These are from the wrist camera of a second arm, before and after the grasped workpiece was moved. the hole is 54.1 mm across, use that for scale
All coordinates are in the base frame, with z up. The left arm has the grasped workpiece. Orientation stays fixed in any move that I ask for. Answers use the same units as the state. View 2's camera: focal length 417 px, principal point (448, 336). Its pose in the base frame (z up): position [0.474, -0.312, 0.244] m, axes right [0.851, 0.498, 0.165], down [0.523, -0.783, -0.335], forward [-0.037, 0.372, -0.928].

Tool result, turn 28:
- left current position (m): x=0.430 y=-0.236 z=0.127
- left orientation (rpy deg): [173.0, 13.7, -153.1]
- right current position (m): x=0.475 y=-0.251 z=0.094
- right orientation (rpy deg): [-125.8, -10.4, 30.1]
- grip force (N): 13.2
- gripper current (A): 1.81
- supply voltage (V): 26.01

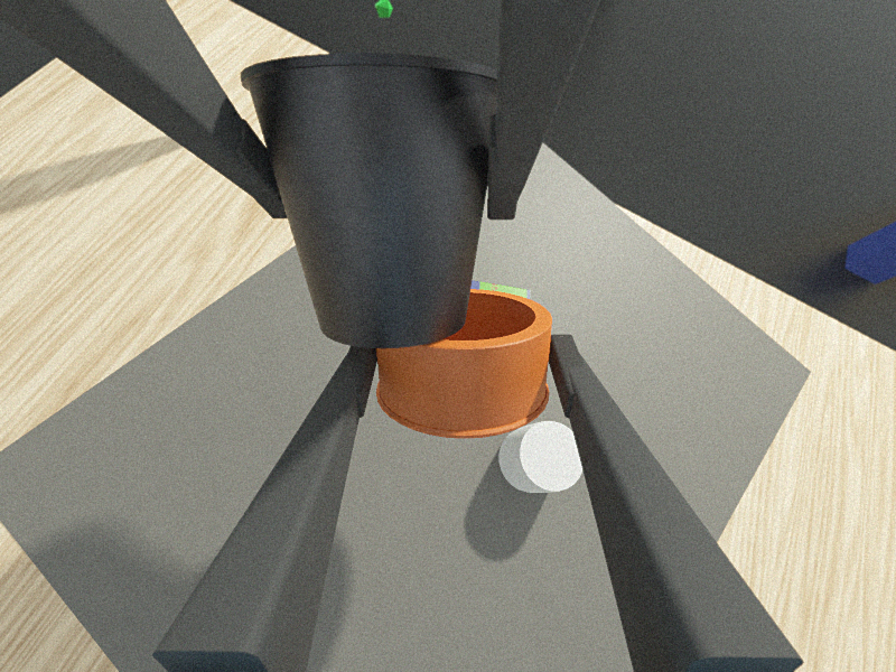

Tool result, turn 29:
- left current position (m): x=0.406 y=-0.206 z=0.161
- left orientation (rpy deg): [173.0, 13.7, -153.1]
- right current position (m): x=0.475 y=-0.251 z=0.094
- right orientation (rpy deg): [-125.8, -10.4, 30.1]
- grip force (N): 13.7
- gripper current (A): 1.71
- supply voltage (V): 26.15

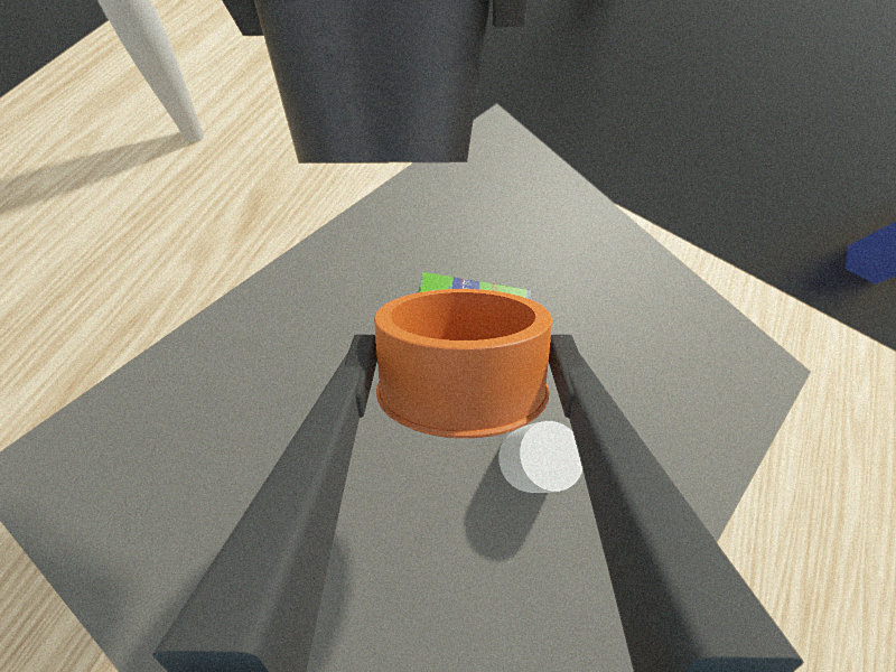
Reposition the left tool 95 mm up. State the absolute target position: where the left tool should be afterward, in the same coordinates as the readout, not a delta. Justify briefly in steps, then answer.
Now at x=0.406 y=-0.206 z=0.161
Move by x=0.000 y=0.000 z=0.095
x: 0.406 + 0.000 = 0.406
y: -0.206 + 0.000 = -0.206
z: 0.161 + 0.095 = 0.256
Answer: x=0.406 y=-0.206 z=0.256
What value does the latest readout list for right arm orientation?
[-125.8, -10.4, 30.1]
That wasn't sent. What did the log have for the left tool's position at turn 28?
x=0.430 y=-0.236 z=0.127
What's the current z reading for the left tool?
0.161
